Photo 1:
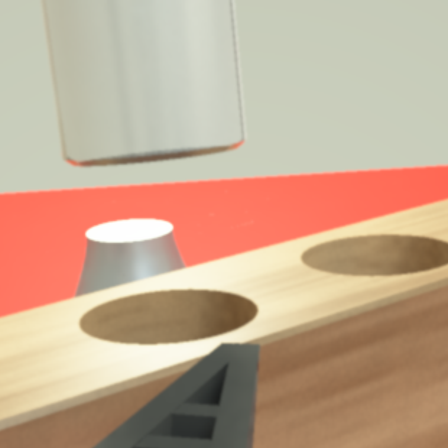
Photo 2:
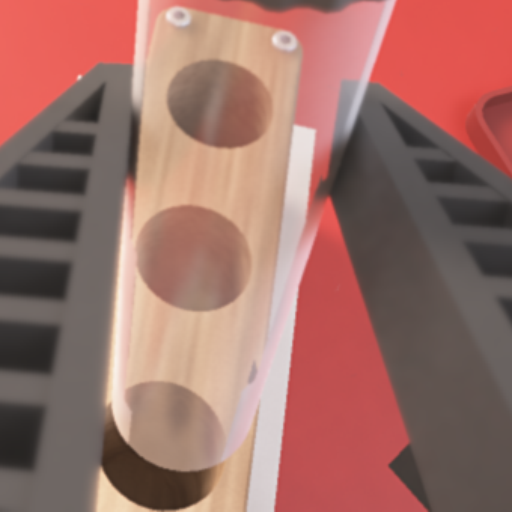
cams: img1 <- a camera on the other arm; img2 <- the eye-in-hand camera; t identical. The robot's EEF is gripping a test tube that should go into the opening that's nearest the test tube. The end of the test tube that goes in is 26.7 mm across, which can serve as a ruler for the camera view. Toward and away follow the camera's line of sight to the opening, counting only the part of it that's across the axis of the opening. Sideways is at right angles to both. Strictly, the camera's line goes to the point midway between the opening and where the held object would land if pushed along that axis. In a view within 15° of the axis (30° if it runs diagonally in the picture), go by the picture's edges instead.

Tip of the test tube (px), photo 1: [155, 155]
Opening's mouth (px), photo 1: [168, 314]
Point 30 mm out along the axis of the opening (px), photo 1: [151, 113]
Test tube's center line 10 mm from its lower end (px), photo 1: [147, 83]
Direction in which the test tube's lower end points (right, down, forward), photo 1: [0.10, 0.95, 0.30]
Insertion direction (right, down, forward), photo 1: [0.07, 0.91, 0.40]
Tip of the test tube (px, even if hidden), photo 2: [182, 404]
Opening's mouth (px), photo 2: [161, 444]
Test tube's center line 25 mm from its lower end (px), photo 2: [193, 345]
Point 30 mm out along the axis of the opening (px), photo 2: [187, 393]
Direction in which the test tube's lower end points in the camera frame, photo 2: [0.00, 0.59, 0.81]
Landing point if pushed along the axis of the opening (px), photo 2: [161, 443]
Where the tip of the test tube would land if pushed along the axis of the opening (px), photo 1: [169, 314]

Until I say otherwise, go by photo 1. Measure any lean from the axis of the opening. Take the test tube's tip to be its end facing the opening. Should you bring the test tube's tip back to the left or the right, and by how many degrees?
The left, 1.7°

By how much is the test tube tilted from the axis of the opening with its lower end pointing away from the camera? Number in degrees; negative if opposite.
-6.1

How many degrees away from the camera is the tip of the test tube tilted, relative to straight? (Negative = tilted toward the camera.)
-6.1°
